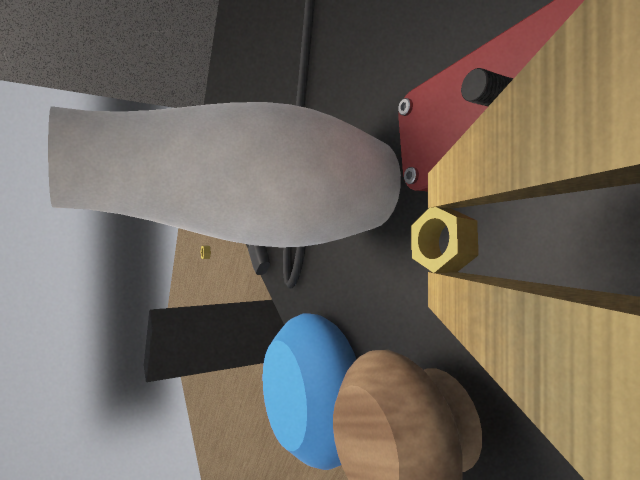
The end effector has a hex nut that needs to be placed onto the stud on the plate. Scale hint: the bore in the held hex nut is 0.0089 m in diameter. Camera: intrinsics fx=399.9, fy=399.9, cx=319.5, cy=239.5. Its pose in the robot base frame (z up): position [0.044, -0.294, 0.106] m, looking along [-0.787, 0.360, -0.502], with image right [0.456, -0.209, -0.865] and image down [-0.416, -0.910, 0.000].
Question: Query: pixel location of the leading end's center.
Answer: [454, 241]

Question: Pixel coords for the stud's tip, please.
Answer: [473, 84]

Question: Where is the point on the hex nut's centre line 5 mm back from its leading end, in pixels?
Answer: [438, 239]

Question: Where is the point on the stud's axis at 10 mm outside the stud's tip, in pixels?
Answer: [443, 76]

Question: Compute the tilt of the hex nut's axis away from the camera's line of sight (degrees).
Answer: 40°

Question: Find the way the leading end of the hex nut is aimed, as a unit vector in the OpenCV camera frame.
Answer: [0.85, 0.09, 0.52]

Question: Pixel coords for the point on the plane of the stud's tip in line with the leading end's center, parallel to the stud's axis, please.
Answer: [482, 241]

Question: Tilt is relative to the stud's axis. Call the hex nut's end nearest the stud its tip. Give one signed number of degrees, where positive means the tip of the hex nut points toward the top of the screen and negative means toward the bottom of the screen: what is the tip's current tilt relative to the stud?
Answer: -5

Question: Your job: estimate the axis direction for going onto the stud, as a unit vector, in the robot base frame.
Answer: [0.00, 0.00, -1.00]

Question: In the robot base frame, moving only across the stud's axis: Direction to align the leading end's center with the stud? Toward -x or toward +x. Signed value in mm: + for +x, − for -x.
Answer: 13.4

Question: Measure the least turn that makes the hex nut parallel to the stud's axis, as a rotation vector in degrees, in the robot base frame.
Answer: [4, -3, 0]

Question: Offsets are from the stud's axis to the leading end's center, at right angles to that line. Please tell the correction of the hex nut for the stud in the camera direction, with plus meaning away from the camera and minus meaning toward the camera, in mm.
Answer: +13.1 mm

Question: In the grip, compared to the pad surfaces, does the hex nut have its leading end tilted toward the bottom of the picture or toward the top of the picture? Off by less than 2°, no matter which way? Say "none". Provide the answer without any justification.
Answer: down

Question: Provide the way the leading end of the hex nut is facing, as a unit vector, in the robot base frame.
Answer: [-0.05, -0.07, -1.00]
